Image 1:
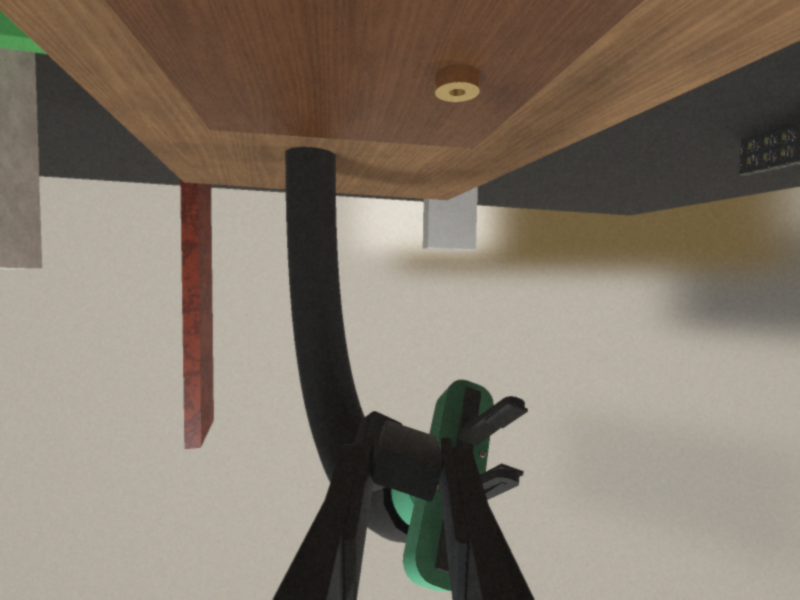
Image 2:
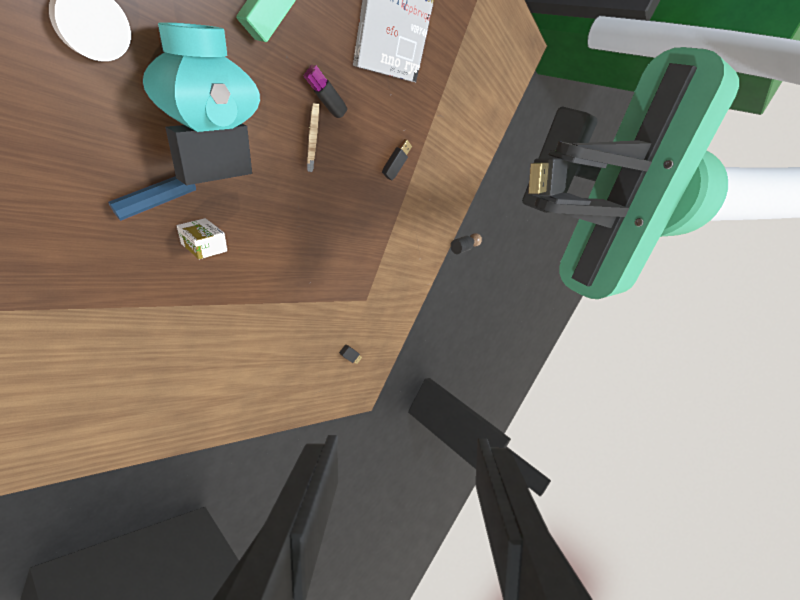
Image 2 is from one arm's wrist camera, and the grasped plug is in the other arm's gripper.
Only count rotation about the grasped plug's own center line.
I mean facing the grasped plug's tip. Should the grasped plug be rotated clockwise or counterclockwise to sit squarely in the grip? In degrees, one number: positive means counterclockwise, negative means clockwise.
-17
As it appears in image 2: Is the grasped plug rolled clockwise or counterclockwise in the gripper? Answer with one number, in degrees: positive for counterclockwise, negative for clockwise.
17
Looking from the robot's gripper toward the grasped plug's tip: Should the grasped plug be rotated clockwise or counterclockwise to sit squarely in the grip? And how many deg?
17 deg counterclockwise
